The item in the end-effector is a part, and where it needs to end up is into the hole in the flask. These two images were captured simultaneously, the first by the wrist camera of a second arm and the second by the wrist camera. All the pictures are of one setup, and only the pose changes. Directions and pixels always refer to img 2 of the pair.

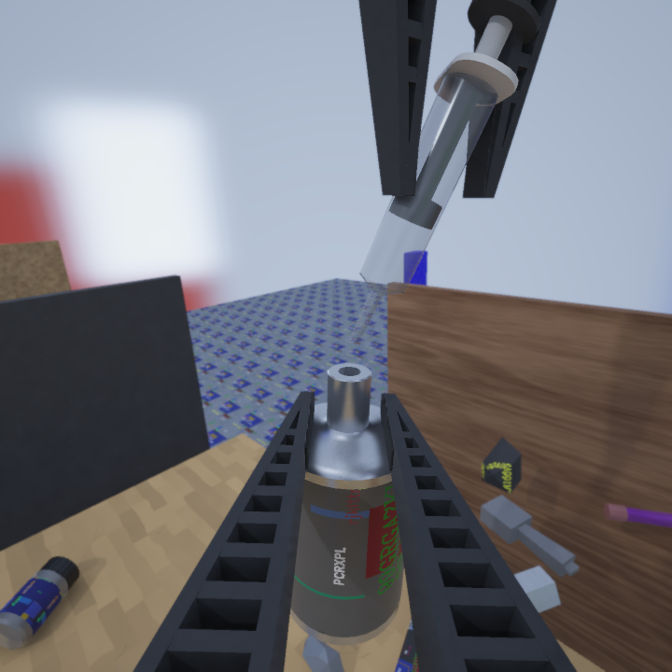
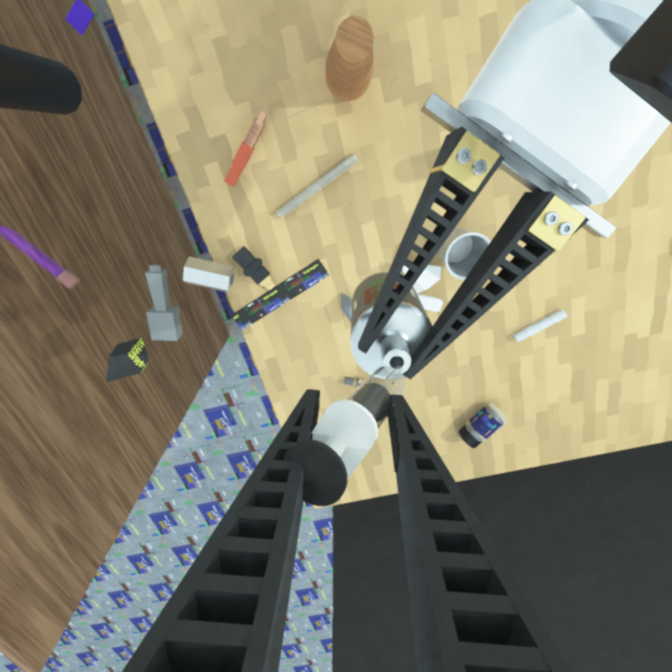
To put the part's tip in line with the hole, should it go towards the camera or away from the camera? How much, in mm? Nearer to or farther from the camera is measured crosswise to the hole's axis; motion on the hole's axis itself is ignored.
2 mm away
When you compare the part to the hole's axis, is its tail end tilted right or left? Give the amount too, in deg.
17° left
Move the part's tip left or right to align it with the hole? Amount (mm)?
1 mm left
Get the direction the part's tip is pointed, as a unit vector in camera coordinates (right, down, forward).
[0.39, -0.22, 0.90]

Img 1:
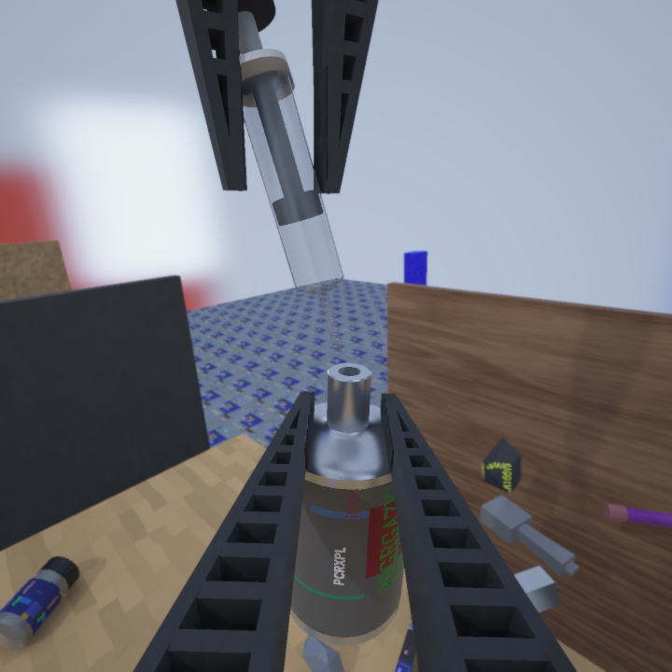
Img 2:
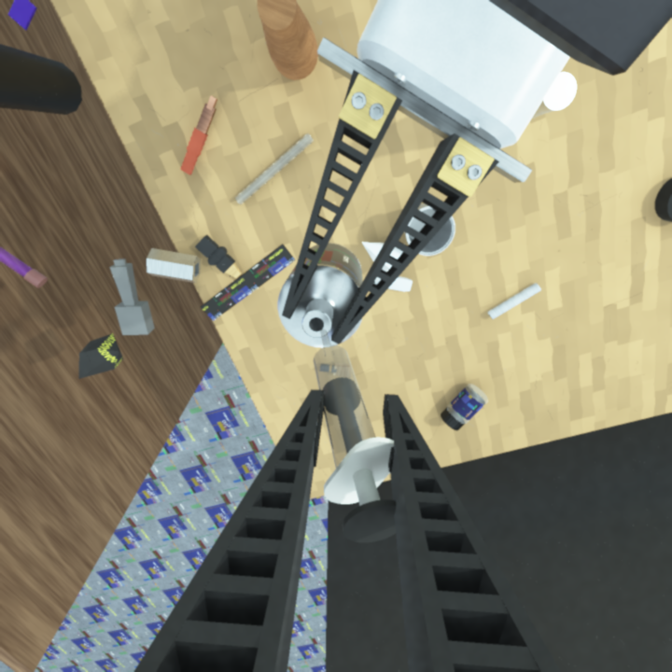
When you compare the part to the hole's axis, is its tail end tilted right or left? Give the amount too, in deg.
15° right
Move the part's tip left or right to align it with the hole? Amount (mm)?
4 mm left
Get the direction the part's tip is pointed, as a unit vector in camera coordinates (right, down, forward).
[-0.18, -0.57, 0.80]

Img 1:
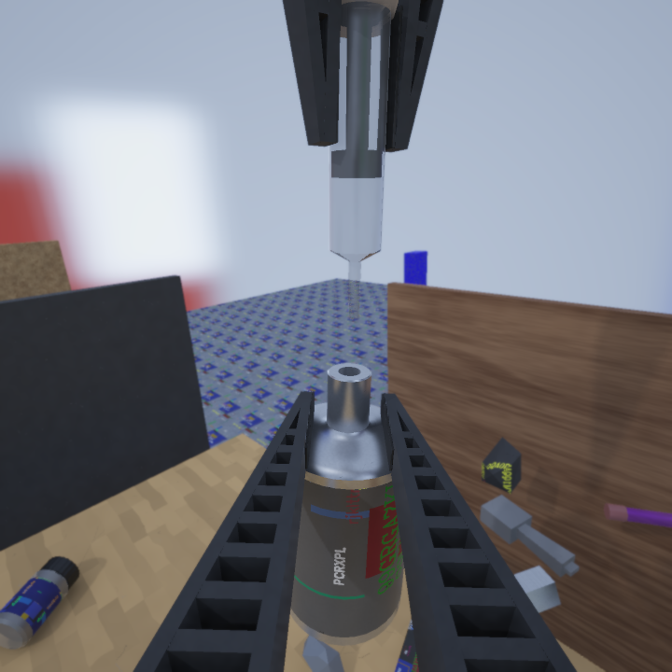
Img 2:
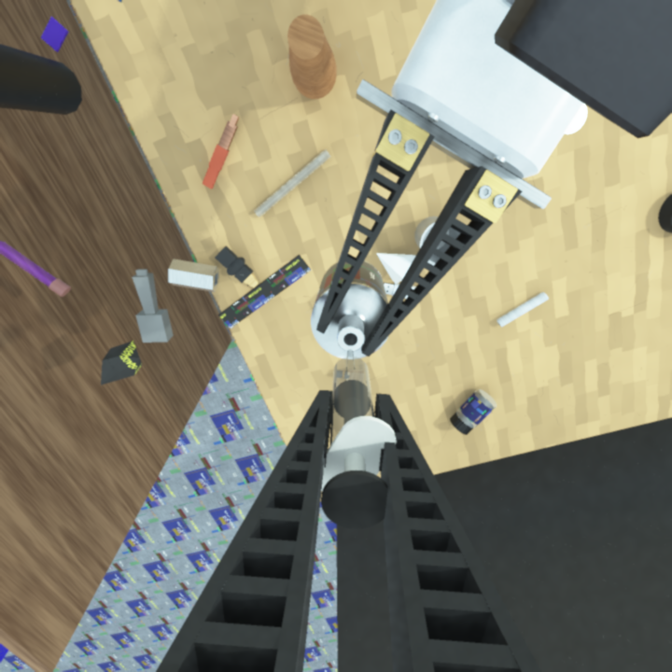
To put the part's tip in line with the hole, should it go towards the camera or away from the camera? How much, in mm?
1 mm away
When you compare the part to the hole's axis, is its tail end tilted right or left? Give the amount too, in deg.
2° right
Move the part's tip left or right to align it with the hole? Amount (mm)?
0 mm
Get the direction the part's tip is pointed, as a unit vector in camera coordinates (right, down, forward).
[0.02, -0.37, 0.93]

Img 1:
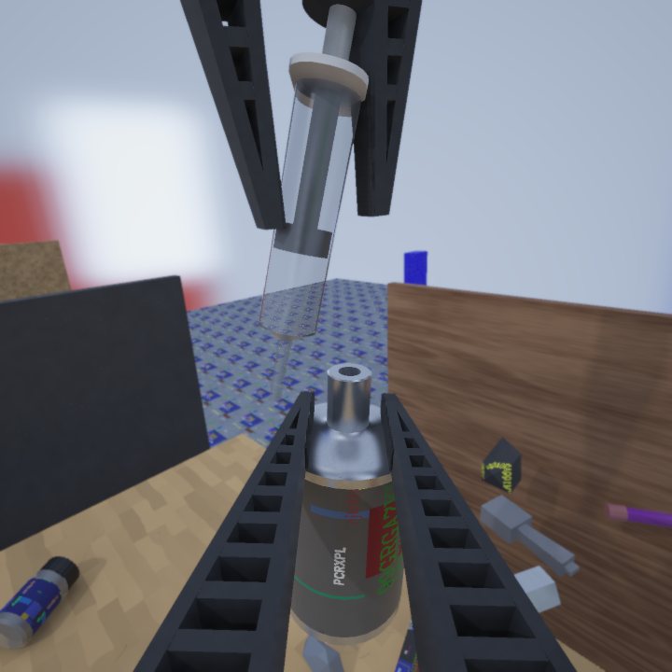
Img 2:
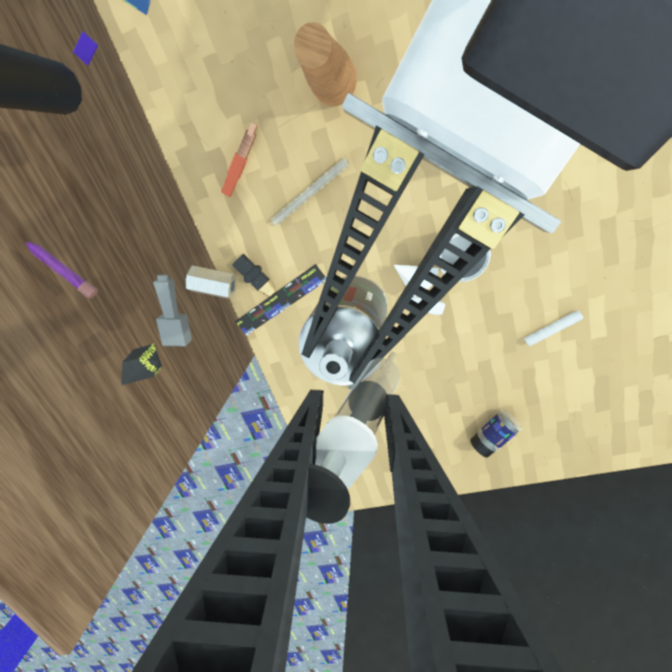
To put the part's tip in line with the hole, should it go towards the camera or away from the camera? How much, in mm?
13 mm away
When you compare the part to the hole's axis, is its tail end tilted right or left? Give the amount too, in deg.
11° left
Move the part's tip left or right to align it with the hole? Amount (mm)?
26 mm left
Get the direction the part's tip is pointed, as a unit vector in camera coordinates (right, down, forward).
[0.35, -0.36, 0.87]

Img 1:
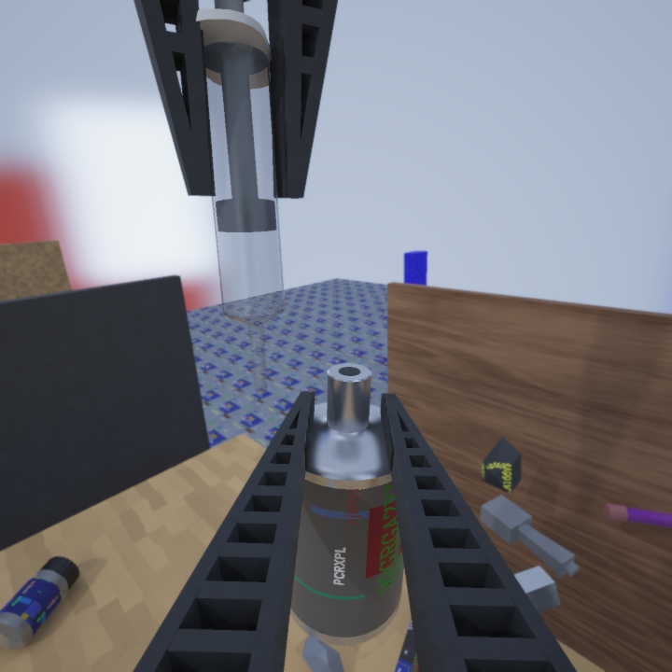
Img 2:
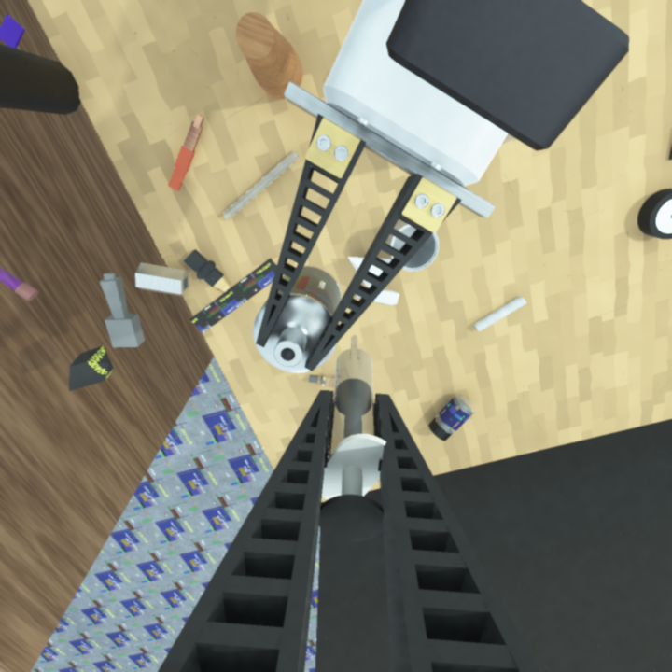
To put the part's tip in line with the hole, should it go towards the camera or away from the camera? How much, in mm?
18 mm away
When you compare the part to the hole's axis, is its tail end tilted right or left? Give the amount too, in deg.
1° right
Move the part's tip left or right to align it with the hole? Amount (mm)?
29 mm left
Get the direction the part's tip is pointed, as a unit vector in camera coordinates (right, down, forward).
[0.05, -0.52, 0.86]

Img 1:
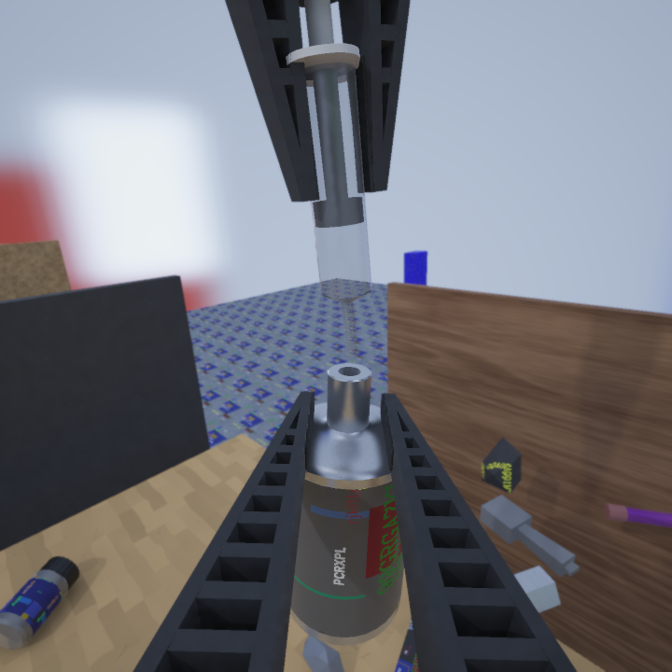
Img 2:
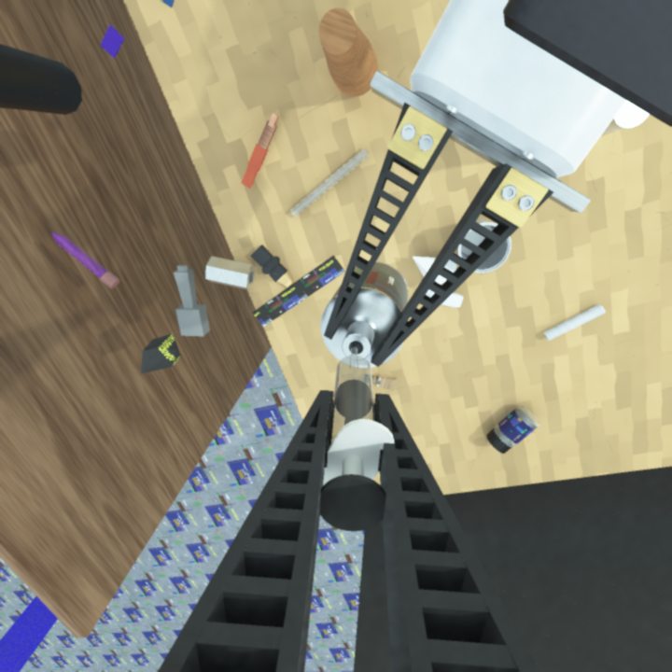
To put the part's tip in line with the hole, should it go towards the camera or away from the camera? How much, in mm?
2 mm away
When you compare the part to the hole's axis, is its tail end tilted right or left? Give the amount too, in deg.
8° right
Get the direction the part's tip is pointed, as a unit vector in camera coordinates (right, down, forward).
[0.05, -0.40, 0.92]
